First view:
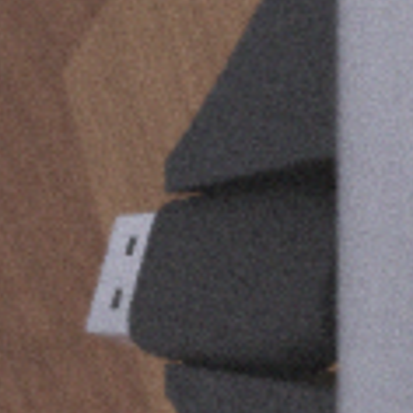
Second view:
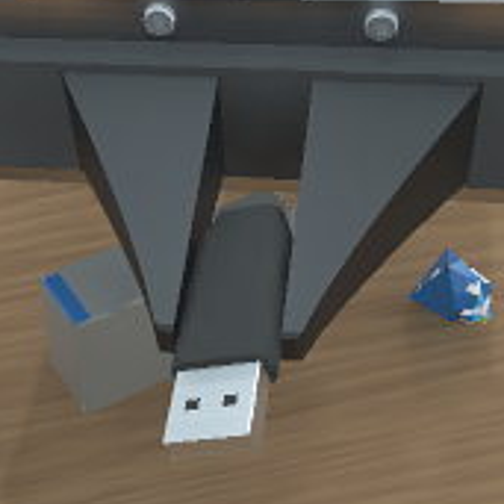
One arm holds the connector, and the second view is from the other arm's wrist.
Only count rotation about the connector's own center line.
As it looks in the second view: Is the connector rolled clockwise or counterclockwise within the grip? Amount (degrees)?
counterclockwise, 17°

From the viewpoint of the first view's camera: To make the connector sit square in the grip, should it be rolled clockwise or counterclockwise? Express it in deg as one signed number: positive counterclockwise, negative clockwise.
17
